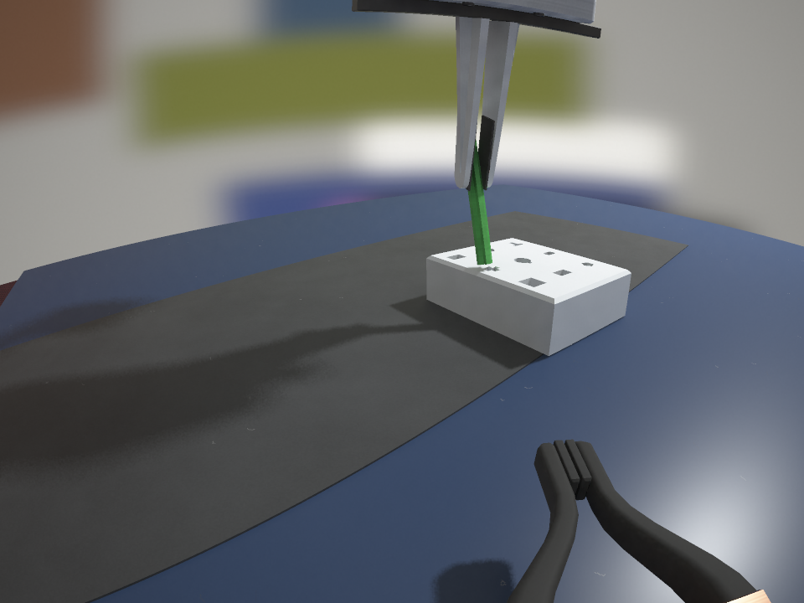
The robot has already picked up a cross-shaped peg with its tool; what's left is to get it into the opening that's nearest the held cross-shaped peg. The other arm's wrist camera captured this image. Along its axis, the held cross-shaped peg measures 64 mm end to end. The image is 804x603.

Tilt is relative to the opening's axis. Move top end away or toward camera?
toward

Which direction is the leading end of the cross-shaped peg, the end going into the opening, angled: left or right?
right

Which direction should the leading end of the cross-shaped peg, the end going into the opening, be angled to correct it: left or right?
left

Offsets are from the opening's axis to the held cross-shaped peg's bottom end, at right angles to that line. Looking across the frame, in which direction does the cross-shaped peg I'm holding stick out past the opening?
To the left.

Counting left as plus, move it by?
-3.4 mm

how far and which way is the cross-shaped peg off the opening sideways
3.4 mm left
